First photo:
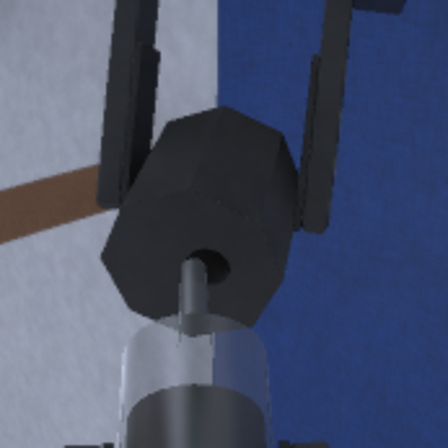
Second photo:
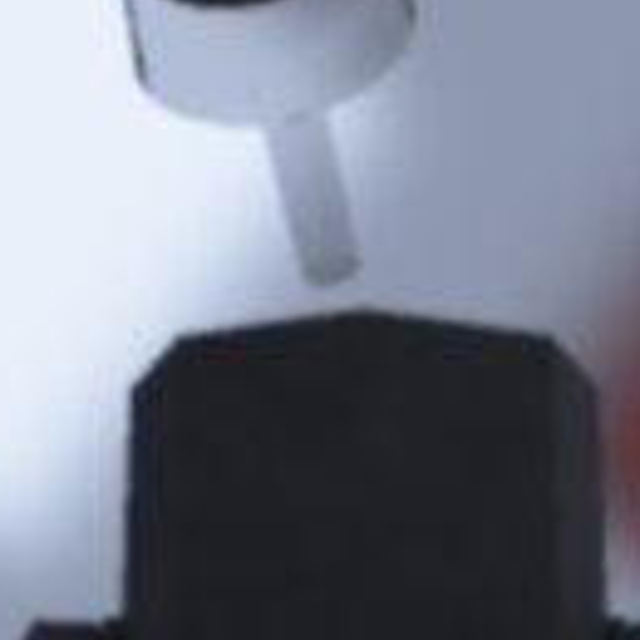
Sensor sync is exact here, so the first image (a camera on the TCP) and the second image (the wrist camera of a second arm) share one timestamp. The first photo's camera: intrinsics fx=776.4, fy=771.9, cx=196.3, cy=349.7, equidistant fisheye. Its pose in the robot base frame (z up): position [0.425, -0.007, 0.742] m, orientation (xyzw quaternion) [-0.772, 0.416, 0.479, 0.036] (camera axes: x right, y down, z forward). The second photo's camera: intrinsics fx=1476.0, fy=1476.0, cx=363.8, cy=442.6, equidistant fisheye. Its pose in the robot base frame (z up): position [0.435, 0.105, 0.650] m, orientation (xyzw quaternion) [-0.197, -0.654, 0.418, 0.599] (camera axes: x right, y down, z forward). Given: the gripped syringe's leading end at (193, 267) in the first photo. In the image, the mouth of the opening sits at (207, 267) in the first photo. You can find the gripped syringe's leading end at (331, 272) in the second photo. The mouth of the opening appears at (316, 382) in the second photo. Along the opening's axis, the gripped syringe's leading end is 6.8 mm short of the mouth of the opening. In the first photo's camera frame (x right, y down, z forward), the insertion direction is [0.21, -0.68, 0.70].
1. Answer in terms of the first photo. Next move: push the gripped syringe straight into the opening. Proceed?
No. Swing the gripped syringe's tail end 14° left and 3° toward the camera, pivoting on its tip. Shift the gripped syringe 2.4 mm right and 4.4 mm away from the camera. Then slide it straight in.
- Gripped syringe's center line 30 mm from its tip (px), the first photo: (195, 408)
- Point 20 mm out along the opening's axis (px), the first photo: (183, 339)
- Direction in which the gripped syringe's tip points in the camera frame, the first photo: [-0.01, -0.77, 0.63]
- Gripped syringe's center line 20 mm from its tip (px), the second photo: (277, 52)
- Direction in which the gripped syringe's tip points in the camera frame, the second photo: [0.22, 0.91, -0.36]
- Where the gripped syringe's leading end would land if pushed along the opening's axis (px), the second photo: (330, 362)
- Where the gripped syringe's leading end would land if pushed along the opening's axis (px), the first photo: (201, 244)

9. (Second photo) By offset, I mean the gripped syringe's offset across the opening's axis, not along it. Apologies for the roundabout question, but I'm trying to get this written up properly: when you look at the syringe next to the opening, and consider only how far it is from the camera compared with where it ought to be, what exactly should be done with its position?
Move it farther from the camera

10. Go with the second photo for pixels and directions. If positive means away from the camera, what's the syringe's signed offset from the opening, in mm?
-4.9 mm
